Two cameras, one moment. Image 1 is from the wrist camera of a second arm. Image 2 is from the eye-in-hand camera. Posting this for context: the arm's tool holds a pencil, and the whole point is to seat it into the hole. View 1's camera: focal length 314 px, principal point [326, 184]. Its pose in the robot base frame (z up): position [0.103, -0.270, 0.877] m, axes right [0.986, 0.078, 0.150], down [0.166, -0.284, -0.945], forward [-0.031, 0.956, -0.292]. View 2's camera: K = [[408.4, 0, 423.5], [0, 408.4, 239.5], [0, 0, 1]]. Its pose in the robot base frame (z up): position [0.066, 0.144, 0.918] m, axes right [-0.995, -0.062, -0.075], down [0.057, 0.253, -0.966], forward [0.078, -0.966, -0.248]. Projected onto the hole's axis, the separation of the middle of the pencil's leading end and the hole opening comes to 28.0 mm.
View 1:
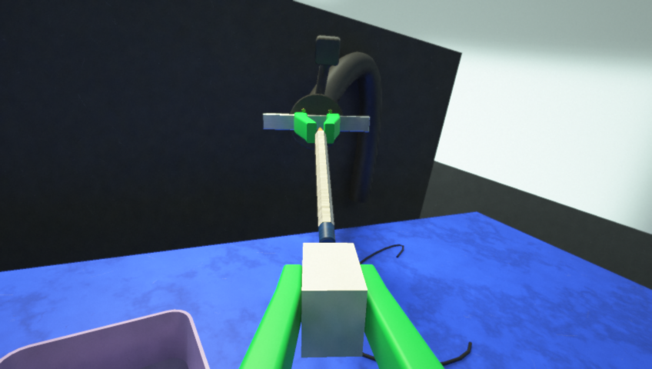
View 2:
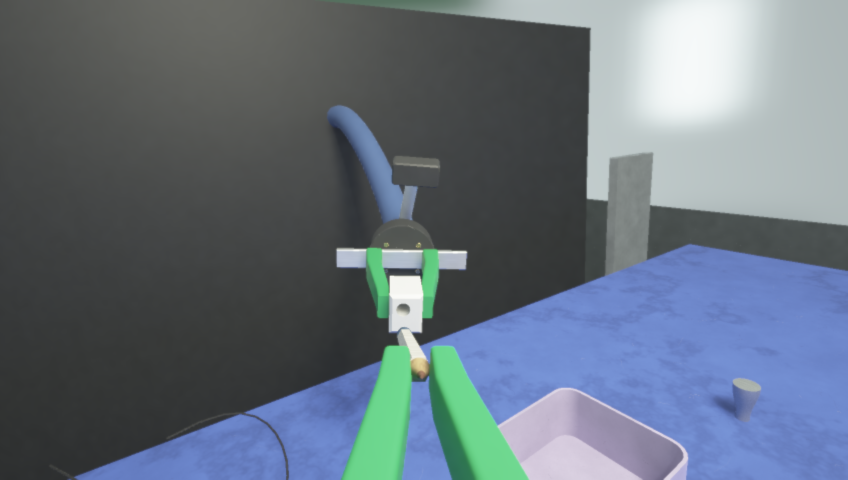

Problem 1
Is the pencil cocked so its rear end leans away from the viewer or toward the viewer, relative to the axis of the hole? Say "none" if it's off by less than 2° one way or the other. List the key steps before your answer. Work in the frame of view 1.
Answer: Leading end at [327, 243]
50 mm back along its center line: [324, 189]
If it were straight, that would be at [323, 212]
The difference has a component of 24.6 px toward the viewer
At about 1.29 px/mm, that's 24.6 / 1.29 = 19.1 mm
Its rear end leans asin(19.1 / 50) = 22° that way, so its leading end points away from the viewer
Answer: Toward
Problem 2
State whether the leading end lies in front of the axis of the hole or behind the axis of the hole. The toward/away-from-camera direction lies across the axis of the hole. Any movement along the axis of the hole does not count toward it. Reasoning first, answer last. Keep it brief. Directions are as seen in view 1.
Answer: View 1: leading end at [327, 243], hole at [331, 261]
View 2: leading end at [404, 334], hole at [403, 309]
Let g be the gap along the axis, d the offset away from view 1's camera, and s the offset to the right in view 1
s ≈ -0.8 mm
In view 1 it looks 10.2 mm out along the axis: 0.51 g - 0.86 d = 10.2
In view 2 it looks 16.1 mm out along the axis: 0.42 g + 0.88 d - 0.21 s = 16.1
Solving: g = 28.0 mm, d = 4.7 mm
Answer: Behind
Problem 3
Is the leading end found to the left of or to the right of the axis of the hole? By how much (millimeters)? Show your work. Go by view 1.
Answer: Leading end at [327, 243], hole at [331, 261]
Gap along the axis ≈ 28.0 mm
Pushed straight in, it lands at [330, 269]
Its miss has a component of 1.6 px to the left
Scale that way ≈ 1.99 px/mm
Offset = 1.6 / 1.99 = 0.8 mm
Answer: 0.8 mm left
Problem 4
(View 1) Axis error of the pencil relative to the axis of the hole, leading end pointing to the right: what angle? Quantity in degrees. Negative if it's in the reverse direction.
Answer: -3
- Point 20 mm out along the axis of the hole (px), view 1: [328, 242]
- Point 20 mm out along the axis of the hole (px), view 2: [403, 322]
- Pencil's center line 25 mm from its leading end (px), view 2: [405, 338]
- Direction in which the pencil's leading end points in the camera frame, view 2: [-0.09, 0.13, 0.99]
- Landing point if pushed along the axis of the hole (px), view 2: [403, 315]
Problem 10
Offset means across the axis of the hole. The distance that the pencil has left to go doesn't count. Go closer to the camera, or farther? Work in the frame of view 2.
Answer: Closer.
